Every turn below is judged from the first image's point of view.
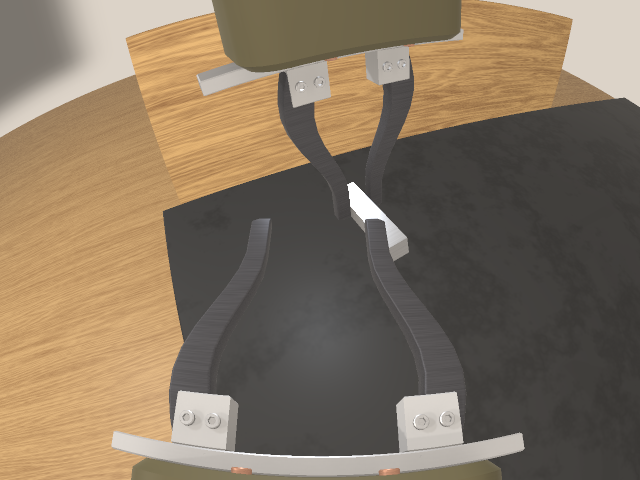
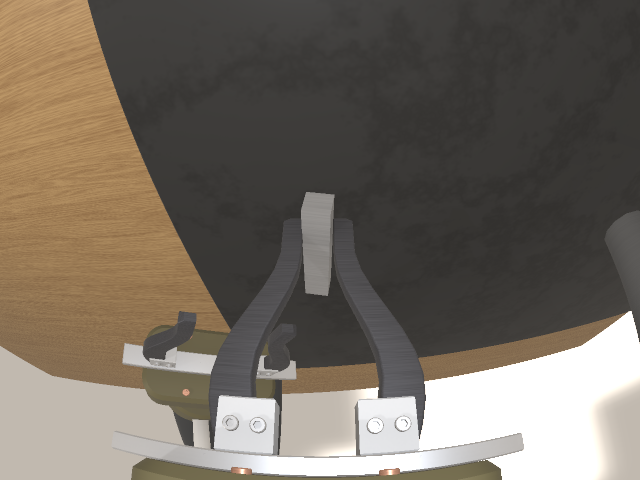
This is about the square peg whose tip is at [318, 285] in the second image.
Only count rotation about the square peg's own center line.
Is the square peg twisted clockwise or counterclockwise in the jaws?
counterclockwise
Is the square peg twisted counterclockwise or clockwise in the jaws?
counterclockwise
